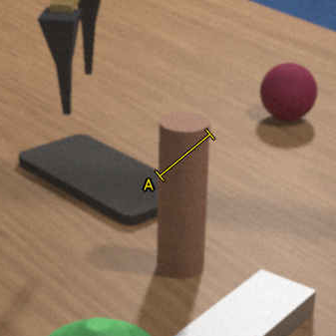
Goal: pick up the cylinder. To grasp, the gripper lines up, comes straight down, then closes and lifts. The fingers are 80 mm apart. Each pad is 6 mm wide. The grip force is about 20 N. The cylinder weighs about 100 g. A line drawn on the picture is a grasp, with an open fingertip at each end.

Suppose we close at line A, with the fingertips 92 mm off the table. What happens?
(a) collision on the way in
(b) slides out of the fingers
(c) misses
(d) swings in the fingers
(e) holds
e
